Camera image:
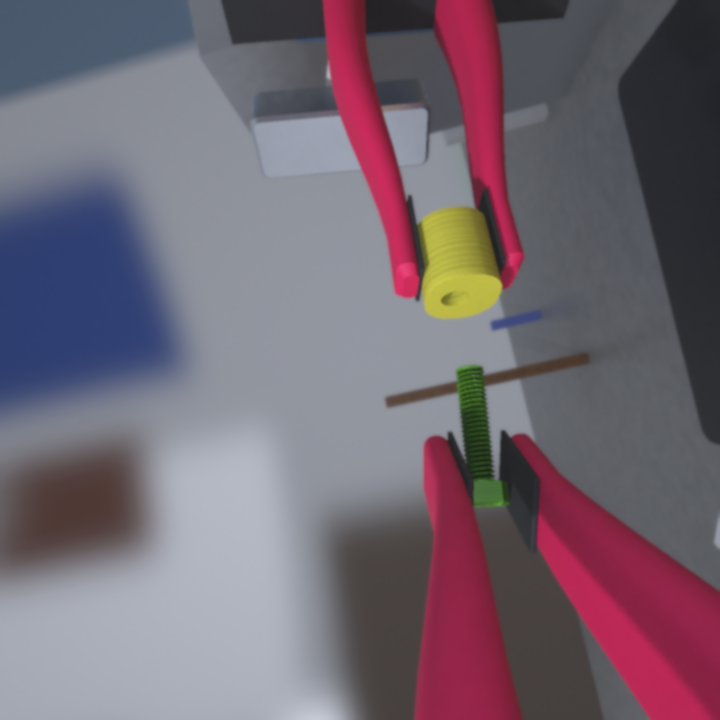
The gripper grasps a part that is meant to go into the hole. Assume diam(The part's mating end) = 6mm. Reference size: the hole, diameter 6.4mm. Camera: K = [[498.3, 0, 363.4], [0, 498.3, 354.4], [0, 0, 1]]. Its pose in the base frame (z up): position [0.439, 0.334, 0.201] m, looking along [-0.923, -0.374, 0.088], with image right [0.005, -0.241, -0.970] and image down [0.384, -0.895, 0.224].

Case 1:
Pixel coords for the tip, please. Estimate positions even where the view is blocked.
[469, 369]
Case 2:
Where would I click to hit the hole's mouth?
[455, 298]
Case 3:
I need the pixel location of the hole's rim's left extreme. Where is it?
[440, 301]
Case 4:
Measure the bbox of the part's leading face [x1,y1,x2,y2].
[455, 364, 483, 372]
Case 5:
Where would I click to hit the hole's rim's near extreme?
[453, 291]
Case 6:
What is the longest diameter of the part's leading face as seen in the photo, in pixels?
28 px
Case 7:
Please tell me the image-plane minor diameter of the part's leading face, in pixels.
8 px
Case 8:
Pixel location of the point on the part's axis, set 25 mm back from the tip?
[482, 492]
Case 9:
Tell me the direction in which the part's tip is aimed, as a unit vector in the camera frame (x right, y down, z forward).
[-0.03, -0.95, 0.32]
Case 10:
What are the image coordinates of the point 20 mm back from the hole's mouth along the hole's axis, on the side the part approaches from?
[471, 380]
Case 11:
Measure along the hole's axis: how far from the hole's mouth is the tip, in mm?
17.3 mm
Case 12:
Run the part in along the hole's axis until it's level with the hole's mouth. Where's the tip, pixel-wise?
[455, 298]
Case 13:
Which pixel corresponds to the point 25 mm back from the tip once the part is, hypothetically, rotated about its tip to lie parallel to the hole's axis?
[494, 489]
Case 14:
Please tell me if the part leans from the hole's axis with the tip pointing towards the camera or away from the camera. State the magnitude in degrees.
towards, 5 degrees
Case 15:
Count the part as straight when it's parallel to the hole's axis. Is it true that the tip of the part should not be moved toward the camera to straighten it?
Yes
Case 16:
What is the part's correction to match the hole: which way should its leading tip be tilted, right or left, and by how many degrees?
Left, 5 degrees
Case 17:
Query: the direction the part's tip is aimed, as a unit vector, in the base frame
[-0.66, 0.74, -0.15]
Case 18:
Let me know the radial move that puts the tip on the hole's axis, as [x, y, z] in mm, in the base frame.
[-0.1, -0.1, 0.0]
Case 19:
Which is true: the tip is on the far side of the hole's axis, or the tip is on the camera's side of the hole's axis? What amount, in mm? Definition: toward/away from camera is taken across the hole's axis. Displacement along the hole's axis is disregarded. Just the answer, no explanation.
camera's side, 0.1 mm
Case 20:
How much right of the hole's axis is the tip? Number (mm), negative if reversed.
0.0
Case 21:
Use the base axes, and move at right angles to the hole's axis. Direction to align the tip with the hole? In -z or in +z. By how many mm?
0.0 mm
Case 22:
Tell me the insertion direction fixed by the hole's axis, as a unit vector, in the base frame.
[-0.73, 0.68, -0.07]
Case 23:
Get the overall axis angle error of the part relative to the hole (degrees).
7 degrees
